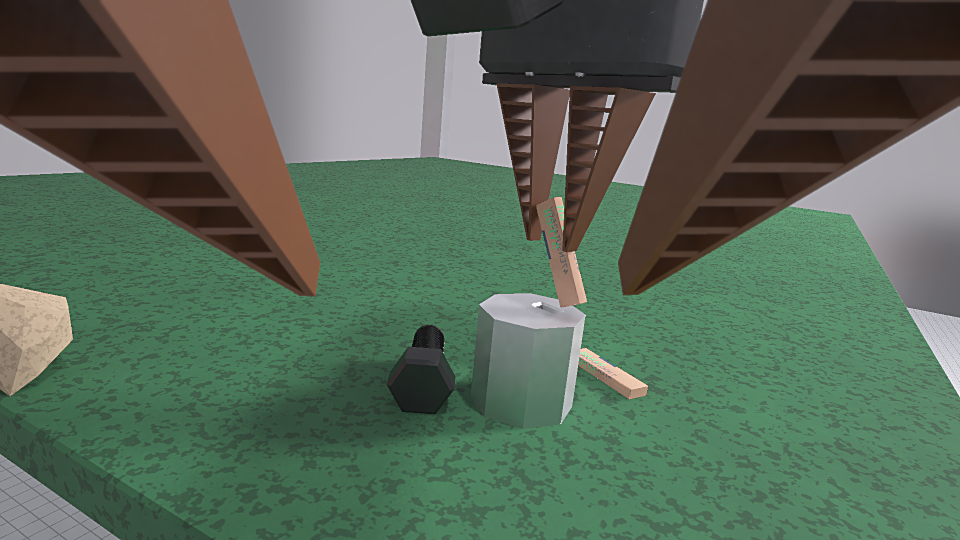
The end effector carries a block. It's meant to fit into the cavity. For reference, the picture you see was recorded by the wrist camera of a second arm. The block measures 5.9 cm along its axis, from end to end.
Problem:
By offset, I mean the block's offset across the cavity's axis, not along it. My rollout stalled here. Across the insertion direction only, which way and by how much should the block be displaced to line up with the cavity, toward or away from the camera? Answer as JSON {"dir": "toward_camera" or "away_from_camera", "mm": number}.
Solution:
{"dir": "away_from_camera", "mm": 4}
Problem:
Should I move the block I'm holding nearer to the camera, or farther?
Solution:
I should move it farther.
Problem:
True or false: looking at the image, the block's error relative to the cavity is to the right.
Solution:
True
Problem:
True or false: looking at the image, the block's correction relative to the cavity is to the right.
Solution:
False
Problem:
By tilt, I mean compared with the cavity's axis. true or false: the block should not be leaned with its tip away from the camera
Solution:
false
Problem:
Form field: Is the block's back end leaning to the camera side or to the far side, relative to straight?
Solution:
The back end leans 16.7° to the far side.
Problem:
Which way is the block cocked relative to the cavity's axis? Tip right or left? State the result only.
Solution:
right
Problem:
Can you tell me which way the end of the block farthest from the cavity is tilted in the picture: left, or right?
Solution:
Left
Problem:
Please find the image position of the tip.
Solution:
[573, 305]
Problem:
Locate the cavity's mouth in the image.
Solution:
[548, 307]
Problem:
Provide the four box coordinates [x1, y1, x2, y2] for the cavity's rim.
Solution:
[533, 302, 563, 313]
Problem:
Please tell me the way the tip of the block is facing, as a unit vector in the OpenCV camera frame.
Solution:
[0.22, 0.97, -0.07]
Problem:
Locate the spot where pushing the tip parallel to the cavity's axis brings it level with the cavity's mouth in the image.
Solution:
[572, 313]
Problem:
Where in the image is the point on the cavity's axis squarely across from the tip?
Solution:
[549, 299]
